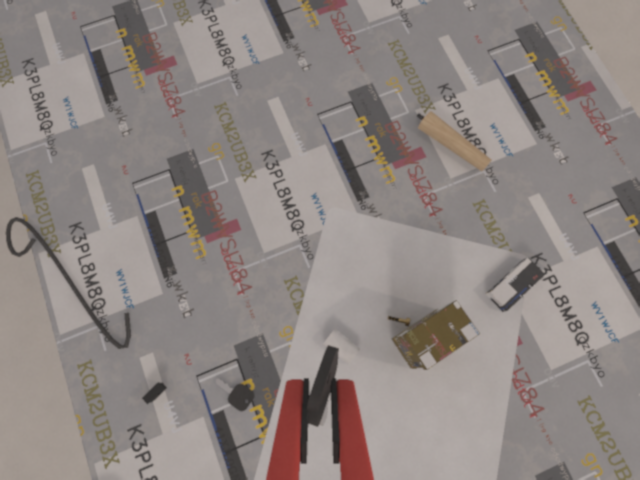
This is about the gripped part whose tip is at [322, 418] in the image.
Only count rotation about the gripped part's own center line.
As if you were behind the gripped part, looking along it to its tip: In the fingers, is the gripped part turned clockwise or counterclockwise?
clockwise
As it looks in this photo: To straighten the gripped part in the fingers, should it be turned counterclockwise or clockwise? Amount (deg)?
counterclockwise, 18 degrees
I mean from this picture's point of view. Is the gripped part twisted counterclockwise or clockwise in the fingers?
clockwise
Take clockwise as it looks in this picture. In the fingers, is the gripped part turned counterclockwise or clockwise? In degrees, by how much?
clockwise, 18 degrees
